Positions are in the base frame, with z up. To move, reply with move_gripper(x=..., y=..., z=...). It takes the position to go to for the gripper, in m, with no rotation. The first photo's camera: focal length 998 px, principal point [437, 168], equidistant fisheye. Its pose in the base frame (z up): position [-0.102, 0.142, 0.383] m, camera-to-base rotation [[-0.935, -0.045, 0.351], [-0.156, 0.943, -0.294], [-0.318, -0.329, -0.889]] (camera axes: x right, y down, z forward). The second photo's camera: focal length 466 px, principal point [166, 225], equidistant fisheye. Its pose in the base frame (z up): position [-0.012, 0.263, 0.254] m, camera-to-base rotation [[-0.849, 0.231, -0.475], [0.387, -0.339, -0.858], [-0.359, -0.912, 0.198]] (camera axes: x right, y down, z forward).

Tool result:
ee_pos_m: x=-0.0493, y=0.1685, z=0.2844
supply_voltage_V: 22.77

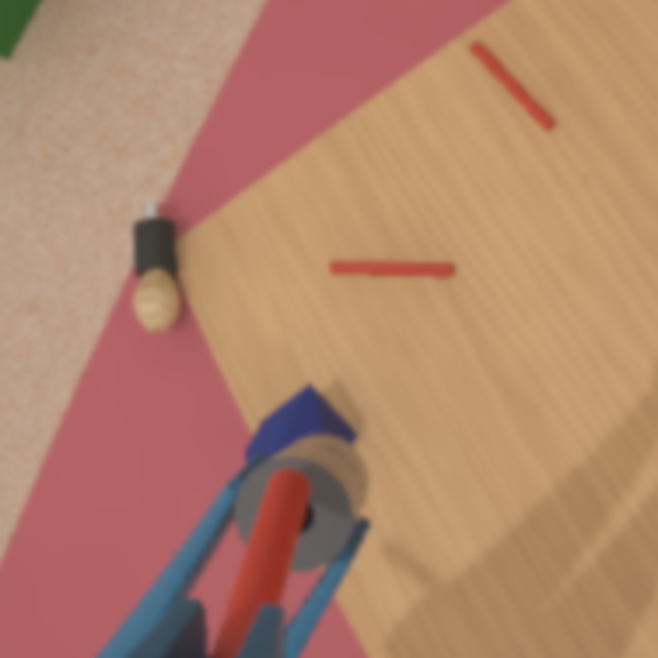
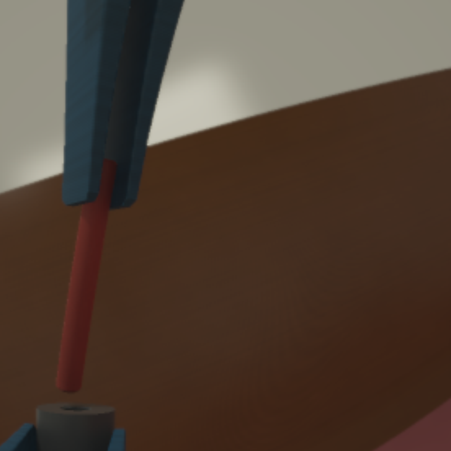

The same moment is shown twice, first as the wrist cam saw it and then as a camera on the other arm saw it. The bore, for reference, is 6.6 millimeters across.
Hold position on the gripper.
move_gripper(x=-0.0493, y=0.1685, z=0.2844)
